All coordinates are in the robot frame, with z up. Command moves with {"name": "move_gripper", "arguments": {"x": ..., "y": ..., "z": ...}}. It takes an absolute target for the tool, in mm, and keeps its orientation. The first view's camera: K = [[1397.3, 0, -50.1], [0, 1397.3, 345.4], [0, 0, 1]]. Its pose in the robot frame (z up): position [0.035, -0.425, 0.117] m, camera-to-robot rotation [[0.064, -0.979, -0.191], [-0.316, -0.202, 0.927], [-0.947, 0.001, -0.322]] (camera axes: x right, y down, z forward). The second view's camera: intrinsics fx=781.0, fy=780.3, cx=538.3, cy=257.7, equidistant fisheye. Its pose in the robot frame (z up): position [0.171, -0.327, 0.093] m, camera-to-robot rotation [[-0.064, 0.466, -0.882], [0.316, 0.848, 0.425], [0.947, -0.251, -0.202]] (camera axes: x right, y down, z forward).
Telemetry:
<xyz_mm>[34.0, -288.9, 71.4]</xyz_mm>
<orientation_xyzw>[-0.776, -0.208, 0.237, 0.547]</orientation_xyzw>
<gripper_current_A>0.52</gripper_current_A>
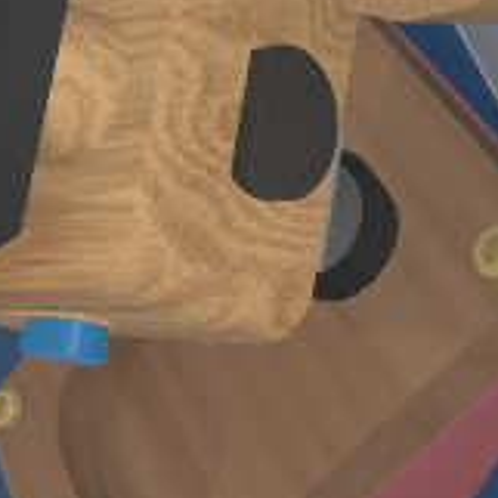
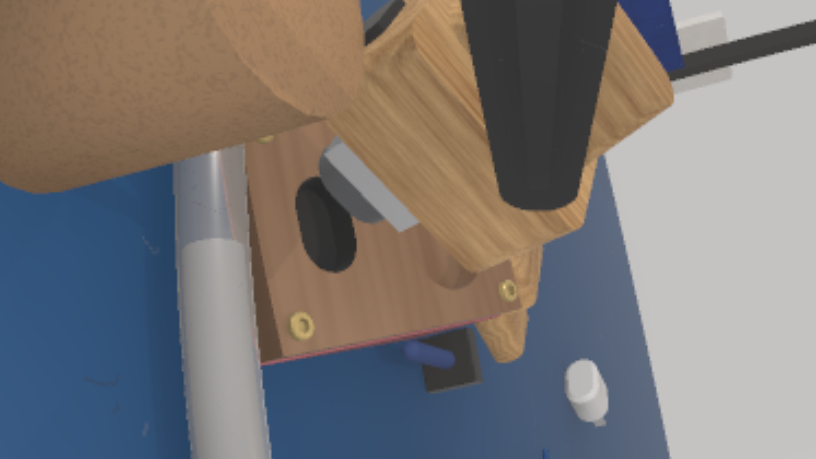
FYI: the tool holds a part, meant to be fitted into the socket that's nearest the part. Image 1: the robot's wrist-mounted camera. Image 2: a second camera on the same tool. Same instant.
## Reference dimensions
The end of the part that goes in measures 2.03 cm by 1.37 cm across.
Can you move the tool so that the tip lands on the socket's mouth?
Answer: {"name": "move_gripper", "arguments": {"x": 33.1, "y": -281.9, "z": 61.4}}
